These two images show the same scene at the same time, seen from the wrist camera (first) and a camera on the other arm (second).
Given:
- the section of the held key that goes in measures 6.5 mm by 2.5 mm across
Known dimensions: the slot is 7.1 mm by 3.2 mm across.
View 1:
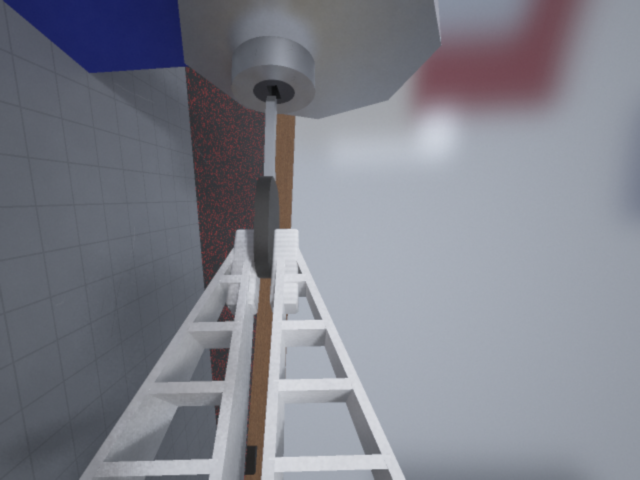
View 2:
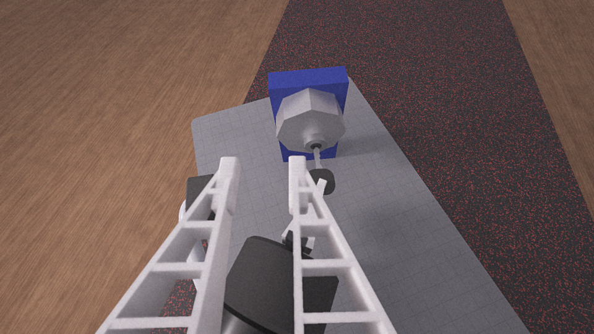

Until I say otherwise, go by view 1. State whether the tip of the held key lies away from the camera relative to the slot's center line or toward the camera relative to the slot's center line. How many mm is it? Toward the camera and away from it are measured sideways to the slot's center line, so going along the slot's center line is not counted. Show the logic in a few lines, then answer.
View 1: leading end at (271, 98), slot at (274, 92)
View 2: leading end at (316, 147), slot at (316, 146)
Let g be the gap along the axis, d the offset away from view 1's camera, and s the offset to the right in view 1
s ≈ -0.7 mm
In view 1 it looks 1.5 mm out along the axis: 0.85 g + 0.53 d = 1.5
In view 2 it looks 0.2 mm across the axis (right is positive): 0.96 d + 0.3 s = 0.2
Solving: g = 1.5 mm, d = 0.4 mm
Answer: away, 0.4 mm
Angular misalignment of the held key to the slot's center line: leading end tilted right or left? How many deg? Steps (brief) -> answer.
Leading end at (271, 98)
50 mm back along its center line: (267, 264)
If it were straight, that would be at (271, 264)
The difference has a component of 4.2 px left
At about 3.58 px/mm, that's 4.2 / 3.58 = 1.2 mm
Its back end leans asin(1.2 / 50) = 1° that way, so its leading end points right
Answer: right, 1 deg
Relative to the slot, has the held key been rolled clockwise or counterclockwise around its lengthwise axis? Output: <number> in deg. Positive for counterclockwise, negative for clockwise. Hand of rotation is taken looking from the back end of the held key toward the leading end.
-5
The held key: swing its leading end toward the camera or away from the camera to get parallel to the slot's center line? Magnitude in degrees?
0 deg
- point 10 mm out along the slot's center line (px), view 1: (274, 124)
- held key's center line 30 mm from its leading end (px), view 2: (319, 172)
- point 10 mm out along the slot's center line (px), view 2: (317, 154)
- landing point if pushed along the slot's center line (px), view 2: (316, 146)
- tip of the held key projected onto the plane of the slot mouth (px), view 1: (271, 93)
